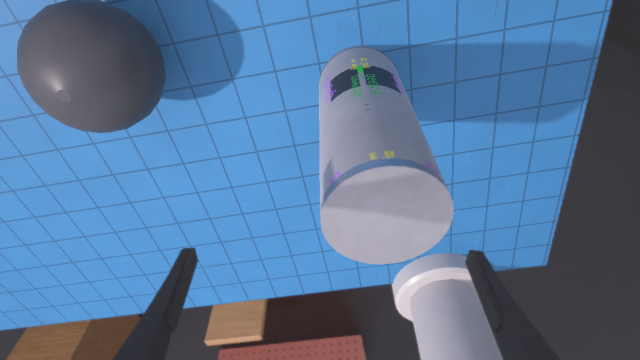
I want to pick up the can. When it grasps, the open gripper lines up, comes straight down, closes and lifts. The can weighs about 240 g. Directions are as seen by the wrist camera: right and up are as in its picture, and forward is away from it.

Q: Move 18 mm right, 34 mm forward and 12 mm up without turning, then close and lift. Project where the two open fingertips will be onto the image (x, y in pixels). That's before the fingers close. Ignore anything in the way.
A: [267, 208] and [479, 210]

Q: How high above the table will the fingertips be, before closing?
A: 127 mm

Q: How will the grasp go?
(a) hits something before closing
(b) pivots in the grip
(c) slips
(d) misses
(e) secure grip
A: e

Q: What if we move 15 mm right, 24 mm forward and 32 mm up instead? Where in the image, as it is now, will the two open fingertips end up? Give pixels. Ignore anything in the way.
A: [254, 158] and [481, 161]

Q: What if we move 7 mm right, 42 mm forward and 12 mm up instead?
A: [242, 206] and [445, 208]
